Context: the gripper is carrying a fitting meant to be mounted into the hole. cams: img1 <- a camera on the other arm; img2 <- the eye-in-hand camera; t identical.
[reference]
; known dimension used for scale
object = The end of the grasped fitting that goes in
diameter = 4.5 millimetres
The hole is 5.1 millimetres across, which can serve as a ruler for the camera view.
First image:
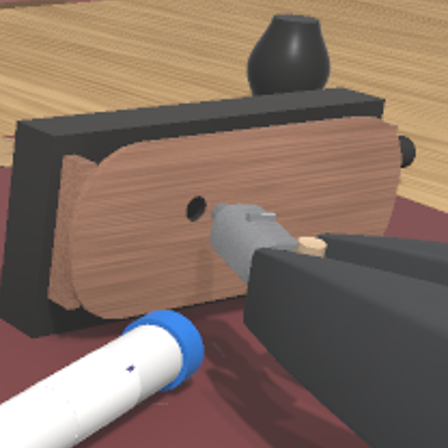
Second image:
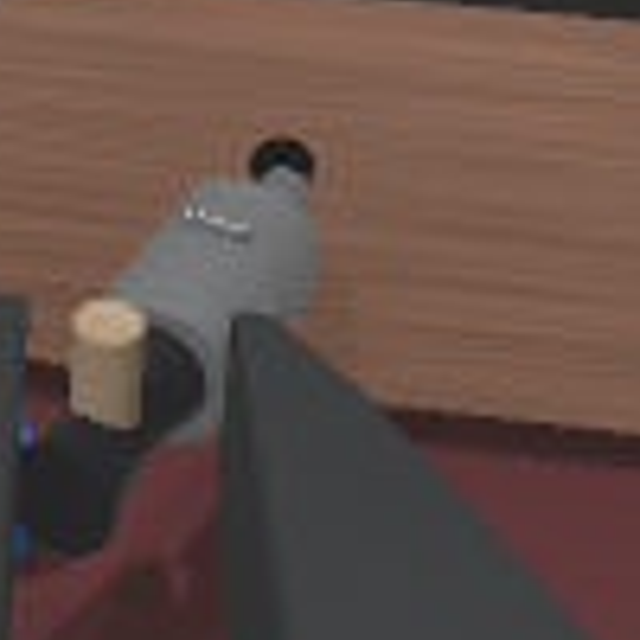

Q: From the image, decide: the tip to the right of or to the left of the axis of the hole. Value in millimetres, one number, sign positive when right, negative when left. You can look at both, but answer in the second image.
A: +0.4
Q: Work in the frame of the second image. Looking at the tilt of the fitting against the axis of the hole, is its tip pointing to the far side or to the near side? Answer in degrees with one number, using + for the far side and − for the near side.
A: -3
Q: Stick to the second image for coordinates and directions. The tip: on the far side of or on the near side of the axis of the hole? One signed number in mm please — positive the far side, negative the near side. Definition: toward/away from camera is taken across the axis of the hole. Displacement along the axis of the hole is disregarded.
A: -1.3
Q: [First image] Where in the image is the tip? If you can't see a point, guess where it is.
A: x=221, y=212
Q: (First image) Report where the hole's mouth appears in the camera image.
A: x=196, y=208
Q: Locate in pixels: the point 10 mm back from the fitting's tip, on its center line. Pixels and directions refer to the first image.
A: x=241, y=232
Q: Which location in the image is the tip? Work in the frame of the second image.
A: x=287, y=190
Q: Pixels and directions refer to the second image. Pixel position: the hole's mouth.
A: x=282, y=166
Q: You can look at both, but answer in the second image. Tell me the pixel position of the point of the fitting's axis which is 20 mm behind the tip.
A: x=190, y=320
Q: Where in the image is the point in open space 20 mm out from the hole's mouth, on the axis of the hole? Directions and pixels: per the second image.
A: x=280, y=288
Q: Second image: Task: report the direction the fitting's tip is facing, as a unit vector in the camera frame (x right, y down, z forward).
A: [0.47, -0.35, 0.81]
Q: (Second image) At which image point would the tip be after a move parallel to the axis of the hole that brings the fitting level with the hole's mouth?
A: x=287, y=152
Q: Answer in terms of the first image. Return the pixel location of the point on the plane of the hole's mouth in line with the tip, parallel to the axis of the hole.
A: x=198, y=202
